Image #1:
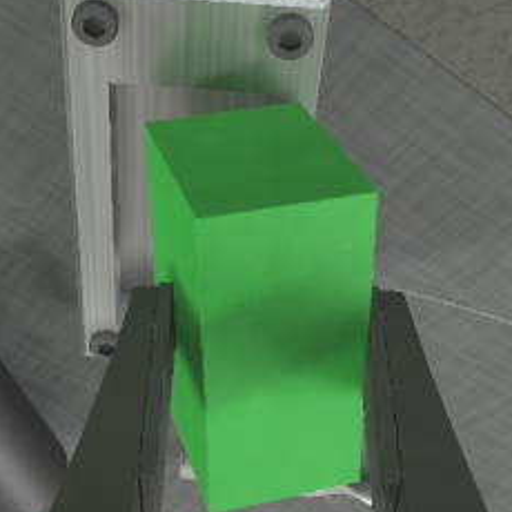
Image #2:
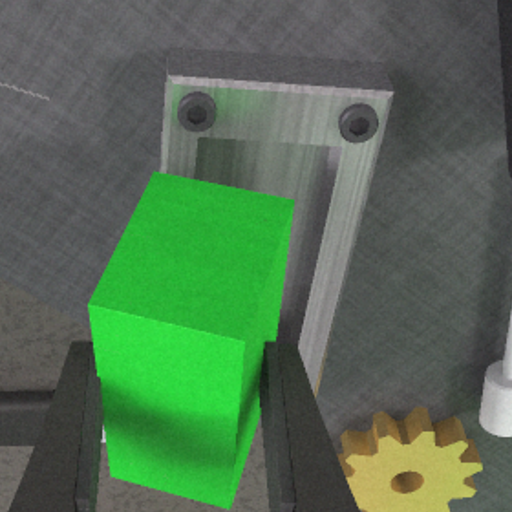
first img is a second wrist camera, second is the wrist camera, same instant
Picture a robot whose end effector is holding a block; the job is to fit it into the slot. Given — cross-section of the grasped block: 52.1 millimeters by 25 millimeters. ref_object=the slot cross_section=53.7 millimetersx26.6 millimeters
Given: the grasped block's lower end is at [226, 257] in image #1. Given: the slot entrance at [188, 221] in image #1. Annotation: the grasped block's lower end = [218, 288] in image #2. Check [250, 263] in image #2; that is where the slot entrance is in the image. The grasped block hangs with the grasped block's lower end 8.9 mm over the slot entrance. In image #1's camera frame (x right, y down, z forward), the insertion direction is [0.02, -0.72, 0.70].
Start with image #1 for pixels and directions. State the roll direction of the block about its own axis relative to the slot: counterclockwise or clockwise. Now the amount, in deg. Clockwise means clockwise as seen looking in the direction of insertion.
Counterclockwise, 3 degrees
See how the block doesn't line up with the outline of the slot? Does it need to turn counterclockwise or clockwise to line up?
clockwise
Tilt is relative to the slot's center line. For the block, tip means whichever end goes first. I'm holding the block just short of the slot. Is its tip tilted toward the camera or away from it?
Away from the camera.
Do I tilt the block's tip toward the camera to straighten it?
Yes.
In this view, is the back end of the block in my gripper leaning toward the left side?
No
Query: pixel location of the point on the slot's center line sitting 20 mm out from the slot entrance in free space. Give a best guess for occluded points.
[181, 301]
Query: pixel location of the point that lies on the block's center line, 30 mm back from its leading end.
[282, 356]
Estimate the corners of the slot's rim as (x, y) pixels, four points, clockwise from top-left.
[108, 82], [278, 94], [253, 332], [115, 324]
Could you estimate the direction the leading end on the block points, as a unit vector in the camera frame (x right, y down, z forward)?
[-0.29, -0.54, 0.79]
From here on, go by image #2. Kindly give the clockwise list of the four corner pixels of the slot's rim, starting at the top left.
[198, 136], [343, 146], [293, 366], [175, 359]
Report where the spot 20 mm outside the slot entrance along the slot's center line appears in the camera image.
[257, 325]
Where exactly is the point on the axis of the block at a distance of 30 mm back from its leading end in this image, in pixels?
[171, 409]
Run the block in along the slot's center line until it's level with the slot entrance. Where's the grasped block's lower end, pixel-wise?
[217, 261]
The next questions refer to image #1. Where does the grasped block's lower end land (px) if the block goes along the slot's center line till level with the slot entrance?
[227, 223]
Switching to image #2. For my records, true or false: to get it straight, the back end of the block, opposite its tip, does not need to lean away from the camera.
True
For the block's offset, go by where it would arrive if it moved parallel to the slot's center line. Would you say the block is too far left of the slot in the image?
Yes
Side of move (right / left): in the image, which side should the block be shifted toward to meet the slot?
Right
